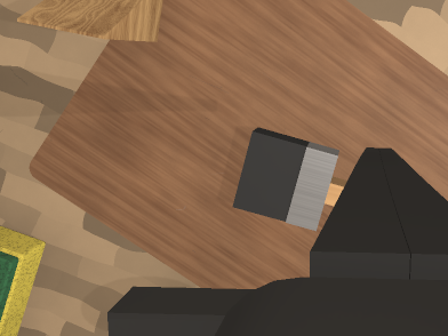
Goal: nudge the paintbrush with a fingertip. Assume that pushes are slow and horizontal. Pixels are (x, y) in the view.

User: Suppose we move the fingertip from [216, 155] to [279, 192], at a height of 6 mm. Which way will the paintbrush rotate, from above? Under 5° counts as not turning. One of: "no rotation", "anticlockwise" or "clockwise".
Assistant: anticlockwise
